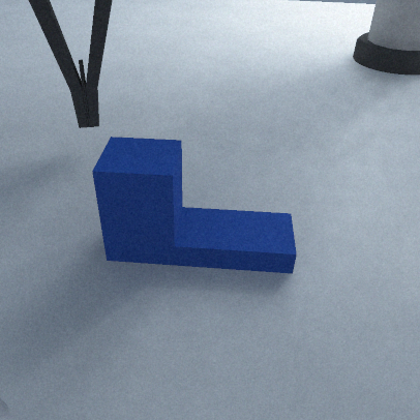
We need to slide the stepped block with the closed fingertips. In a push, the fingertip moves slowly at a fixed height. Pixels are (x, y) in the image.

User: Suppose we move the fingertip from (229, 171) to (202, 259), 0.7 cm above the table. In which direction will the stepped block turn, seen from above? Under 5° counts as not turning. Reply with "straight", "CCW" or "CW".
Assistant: CW
